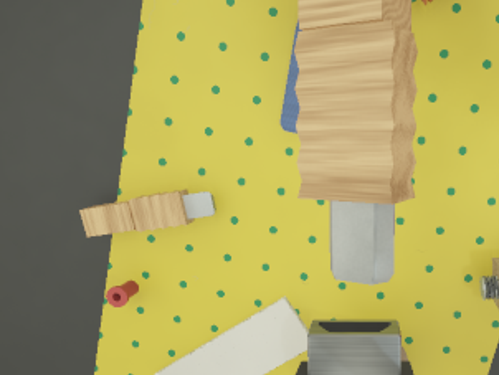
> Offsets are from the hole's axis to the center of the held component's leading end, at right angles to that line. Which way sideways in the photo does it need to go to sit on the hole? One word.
left

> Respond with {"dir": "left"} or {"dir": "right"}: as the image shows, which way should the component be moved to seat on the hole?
{"dir": "left"}

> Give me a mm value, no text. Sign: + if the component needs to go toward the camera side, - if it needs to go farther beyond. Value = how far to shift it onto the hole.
-1.5
